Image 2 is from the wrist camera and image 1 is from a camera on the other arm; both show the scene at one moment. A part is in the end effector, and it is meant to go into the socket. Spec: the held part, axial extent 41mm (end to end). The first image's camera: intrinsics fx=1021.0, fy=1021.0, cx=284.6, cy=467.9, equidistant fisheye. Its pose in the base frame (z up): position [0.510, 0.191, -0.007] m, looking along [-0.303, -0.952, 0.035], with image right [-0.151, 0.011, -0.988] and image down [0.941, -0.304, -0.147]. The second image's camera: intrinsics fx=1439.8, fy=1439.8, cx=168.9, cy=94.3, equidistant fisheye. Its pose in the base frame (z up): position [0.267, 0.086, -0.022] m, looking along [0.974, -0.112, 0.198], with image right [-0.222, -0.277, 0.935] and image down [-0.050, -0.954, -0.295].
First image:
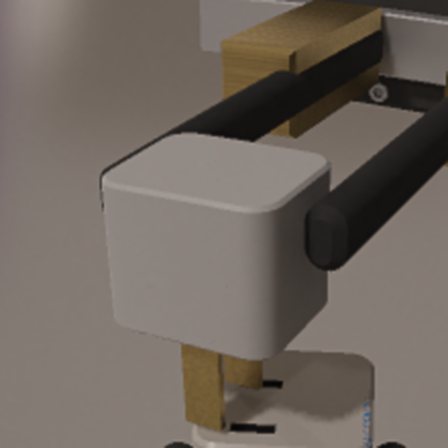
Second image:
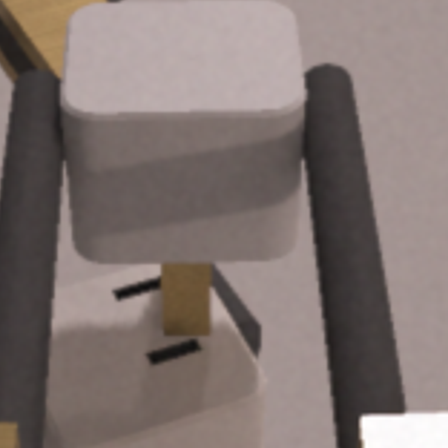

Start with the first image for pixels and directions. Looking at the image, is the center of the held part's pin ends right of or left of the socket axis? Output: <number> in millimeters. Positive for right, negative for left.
-5.1
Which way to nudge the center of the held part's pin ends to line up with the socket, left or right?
Right
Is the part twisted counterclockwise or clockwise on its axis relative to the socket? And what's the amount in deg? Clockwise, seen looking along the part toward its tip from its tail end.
Clockwise, 22 degrees
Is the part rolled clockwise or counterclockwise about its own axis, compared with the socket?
Clockwise
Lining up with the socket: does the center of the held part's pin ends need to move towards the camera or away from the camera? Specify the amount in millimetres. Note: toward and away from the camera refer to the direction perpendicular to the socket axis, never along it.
Away, 0.6 mm
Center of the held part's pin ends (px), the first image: (225, 404)
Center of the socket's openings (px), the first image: (257, 405)
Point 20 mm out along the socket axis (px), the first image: (254, 296)
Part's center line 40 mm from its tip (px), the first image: (217, 171)
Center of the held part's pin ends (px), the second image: (186, 299)
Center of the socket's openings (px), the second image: (156, 319)
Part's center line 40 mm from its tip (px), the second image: (181, 58)
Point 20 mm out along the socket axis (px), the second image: (151, 208)
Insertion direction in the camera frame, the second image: [0.02, 0.79, 0.61]
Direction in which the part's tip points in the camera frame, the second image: [0.02, 0.79, 0.61]
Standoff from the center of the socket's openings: 0.7 mm
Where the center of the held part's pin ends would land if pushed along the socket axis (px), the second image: (186, 302)
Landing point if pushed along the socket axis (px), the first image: (225, 408)
